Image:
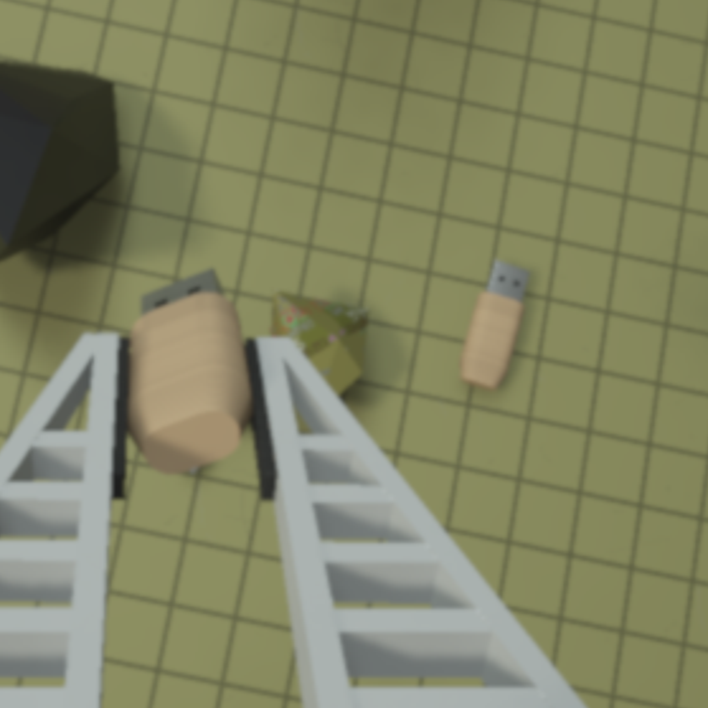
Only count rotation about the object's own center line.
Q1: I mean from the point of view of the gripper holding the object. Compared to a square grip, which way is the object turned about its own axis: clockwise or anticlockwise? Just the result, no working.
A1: anticlockwise

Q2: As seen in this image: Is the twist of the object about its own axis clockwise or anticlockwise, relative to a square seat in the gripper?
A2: anticlockwise

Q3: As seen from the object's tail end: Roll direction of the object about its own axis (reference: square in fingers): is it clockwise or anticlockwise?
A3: anticlockwise
